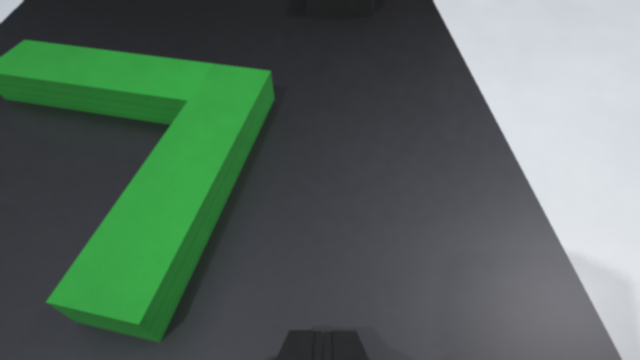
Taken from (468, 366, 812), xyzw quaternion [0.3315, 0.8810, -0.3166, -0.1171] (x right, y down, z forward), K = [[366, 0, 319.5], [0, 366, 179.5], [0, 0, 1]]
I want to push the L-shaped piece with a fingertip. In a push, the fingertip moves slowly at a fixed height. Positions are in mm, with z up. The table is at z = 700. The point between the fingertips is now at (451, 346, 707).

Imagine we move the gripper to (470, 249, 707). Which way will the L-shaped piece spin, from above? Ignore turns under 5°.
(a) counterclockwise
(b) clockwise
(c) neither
b
